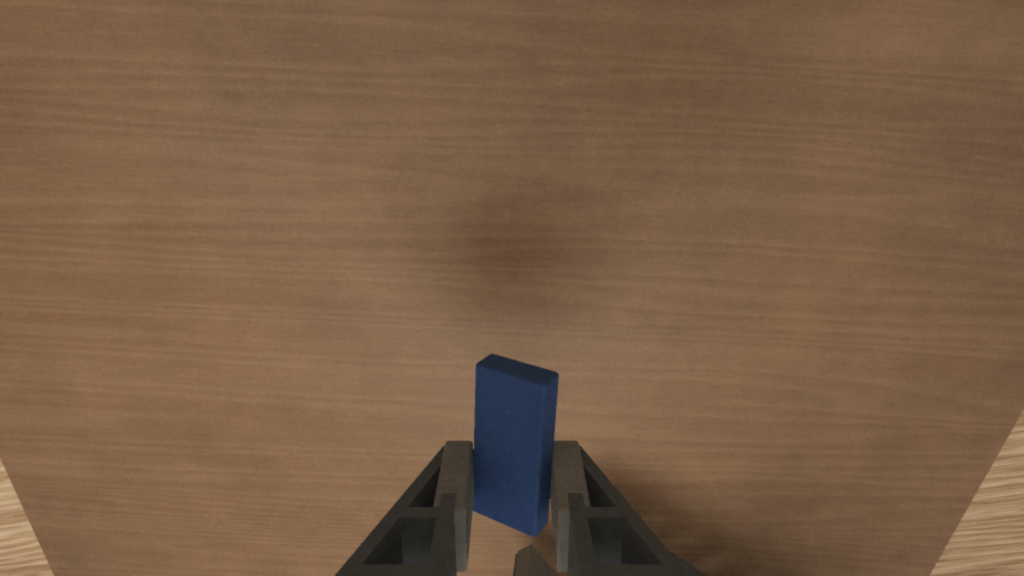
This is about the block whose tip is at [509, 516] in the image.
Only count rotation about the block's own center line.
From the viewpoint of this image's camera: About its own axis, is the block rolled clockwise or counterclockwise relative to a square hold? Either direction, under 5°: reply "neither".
clockwise
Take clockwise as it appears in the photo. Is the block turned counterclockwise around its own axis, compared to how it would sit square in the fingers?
no
